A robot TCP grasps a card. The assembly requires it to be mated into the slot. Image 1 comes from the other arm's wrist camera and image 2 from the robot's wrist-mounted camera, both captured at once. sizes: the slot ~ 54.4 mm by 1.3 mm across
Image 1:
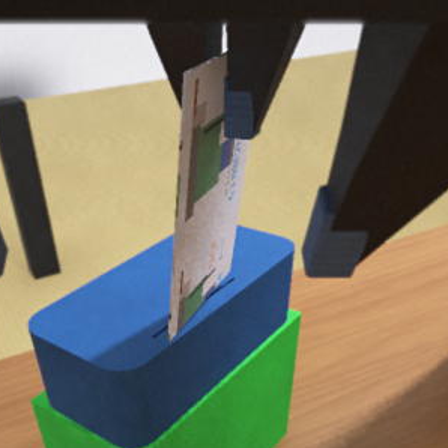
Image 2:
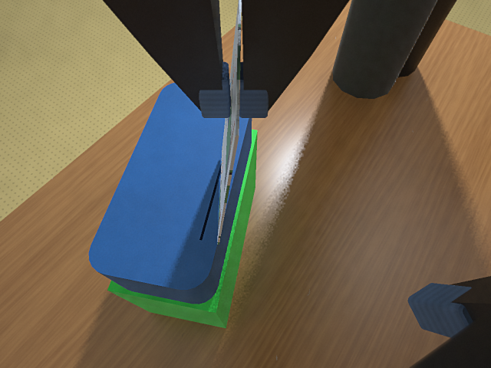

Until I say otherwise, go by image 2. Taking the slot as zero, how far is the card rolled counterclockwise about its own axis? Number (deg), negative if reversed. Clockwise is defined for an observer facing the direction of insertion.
11

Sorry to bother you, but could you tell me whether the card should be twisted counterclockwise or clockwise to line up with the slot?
Clockwise

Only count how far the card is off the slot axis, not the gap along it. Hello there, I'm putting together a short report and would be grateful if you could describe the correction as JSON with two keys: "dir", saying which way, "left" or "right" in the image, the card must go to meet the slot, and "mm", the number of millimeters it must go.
{"dir": "left", "mm": 3.0}

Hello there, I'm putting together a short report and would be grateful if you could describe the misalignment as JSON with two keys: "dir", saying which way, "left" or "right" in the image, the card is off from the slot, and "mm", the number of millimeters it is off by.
{"dir": "right", "mm": 3.0}

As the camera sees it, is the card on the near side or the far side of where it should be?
the near side

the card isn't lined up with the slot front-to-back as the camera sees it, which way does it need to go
back, away from the camera

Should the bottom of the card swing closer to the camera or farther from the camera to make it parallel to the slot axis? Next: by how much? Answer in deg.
closer, 3°

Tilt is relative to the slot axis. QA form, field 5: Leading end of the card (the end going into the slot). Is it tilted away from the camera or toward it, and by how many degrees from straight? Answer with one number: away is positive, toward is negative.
3°

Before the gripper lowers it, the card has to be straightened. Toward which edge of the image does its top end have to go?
Left
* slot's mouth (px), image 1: (196, 305)
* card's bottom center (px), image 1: (201, 303)
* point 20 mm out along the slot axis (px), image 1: (195, 260)
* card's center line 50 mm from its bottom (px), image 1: (215, 178)
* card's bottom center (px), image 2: (220, 193)
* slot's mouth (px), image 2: (214, 191)
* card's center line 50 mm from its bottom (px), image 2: (228, 134)
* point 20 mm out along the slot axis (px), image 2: (210, 171)
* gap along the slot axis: 0.0038 m
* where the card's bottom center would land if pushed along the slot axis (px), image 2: (221, 196)
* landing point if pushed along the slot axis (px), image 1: (201, 311)

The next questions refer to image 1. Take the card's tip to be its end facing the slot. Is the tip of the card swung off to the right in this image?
No.

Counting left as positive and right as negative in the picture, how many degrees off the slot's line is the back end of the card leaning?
-6°
